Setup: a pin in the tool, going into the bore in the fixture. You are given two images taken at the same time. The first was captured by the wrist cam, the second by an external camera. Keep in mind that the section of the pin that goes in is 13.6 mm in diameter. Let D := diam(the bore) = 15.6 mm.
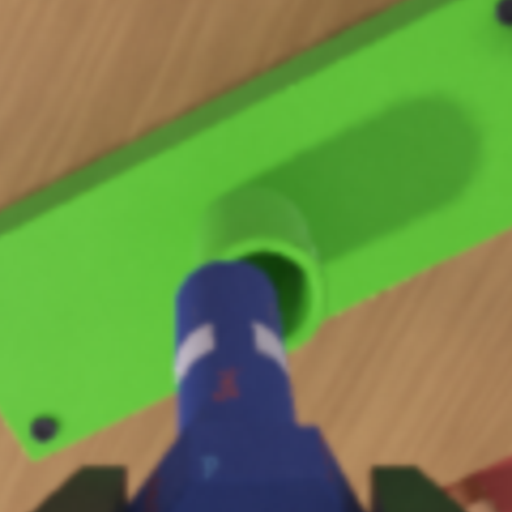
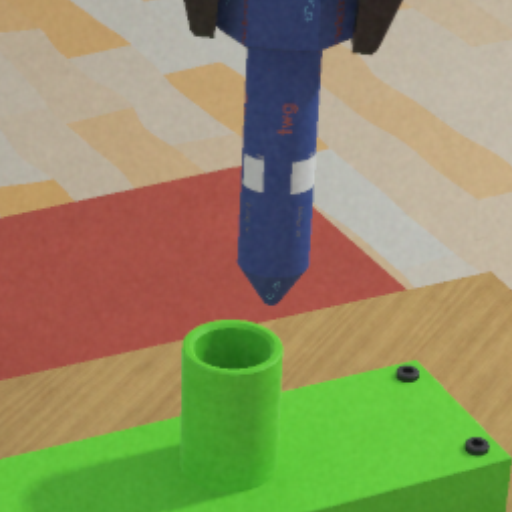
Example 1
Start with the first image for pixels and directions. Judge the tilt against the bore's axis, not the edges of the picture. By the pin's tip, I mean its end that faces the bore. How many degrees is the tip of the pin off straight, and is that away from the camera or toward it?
6°, toward the camera

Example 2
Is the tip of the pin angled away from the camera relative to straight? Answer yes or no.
no

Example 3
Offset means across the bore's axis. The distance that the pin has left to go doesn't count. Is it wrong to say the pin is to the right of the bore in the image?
Yes

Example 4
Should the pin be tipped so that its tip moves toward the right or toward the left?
Its tip should move toward the left.

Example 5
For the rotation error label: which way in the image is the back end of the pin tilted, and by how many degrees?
Left, 2°

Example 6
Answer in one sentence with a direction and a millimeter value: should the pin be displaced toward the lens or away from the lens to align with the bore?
It should be displaced 10.8 mm away from the lens.

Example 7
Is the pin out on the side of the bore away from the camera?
No
